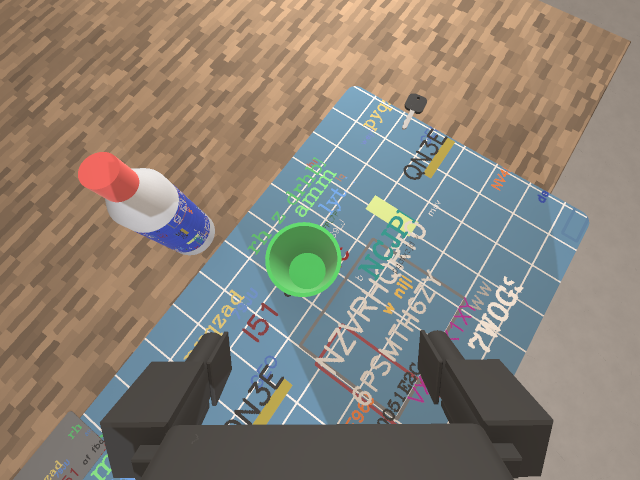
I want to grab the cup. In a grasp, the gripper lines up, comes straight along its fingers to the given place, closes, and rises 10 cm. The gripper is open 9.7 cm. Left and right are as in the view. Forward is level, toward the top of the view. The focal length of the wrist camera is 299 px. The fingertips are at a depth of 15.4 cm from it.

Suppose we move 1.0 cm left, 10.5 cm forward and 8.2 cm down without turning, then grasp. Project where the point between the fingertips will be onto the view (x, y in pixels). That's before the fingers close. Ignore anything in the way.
(312, 213)

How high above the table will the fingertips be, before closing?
8.2 cm

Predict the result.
The fingers miss it, and close on air.

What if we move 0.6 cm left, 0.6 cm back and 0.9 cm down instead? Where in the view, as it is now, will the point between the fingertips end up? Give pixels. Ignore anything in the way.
(312, 359)

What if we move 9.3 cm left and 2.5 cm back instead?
(137, 403)
